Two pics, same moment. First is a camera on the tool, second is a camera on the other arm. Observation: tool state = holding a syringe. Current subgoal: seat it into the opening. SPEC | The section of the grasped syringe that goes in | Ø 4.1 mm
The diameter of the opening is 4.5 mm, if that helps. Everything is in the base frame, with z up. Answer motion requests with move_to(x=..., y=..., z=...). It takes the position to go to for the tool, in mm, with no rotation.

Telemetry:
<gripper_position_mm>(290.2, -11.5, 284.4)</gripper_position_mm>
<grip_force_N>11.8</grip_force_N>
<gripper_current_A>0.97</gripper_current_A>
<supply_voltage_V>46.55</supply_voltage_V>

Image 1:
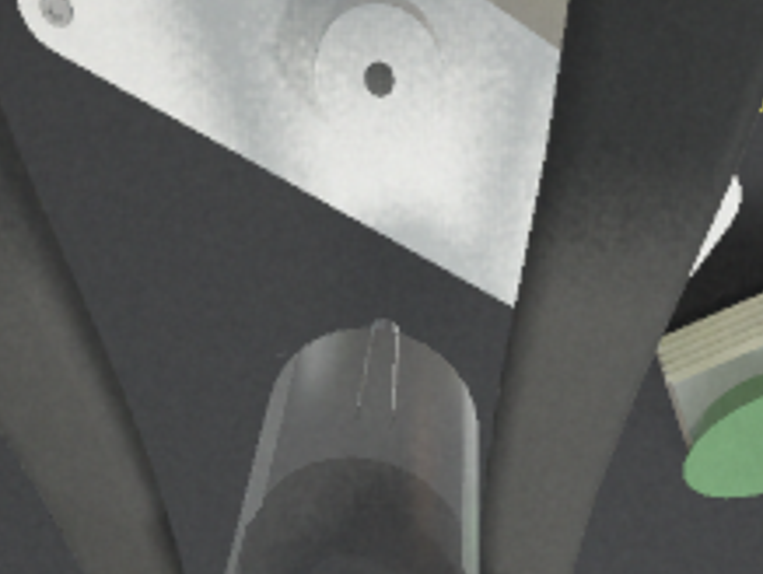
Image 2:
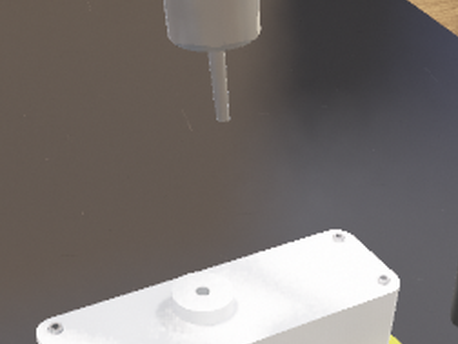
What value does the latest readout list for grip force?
11.8 N

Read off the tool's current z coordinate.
284.4
